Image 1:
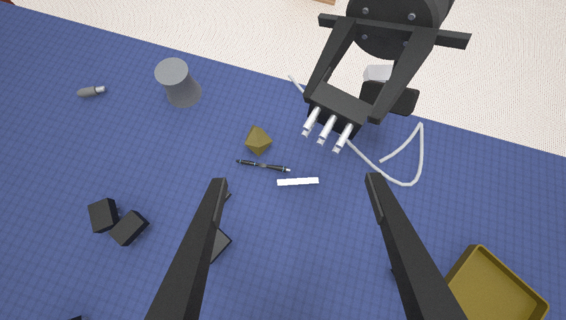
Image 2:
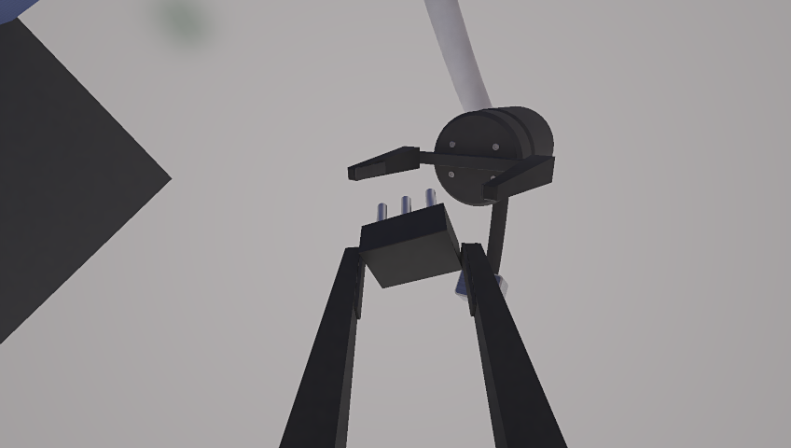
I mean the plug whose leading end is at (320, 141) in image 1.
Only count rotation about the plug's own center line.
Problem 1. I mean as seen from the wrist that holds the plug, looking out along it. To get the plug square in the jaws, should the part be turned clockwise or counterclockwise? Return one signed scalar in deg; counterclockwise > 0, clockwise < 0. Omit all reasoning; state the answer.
-18
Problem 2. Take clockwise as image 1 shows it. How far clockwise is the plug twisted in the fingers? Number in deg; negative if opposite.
18
